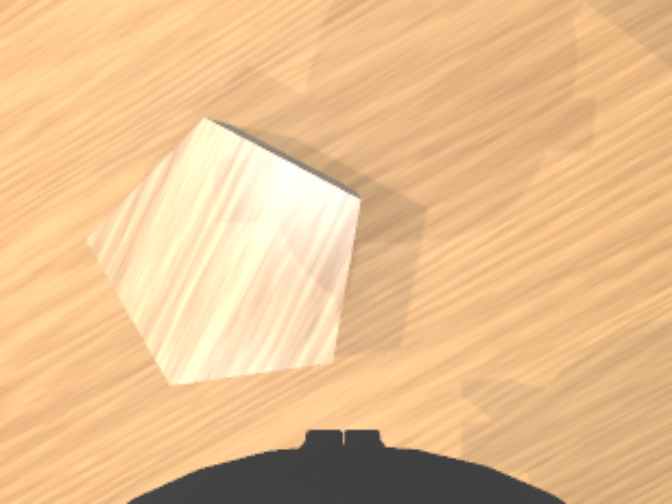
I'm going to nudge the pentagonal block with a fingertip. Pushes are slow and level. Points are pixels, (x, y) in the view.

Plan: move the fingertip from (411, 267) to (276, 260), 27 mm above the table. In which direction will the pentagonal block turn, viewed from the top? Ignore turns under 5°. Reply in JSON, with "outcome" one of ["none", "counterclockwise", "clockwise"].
{"outcome": "none"}
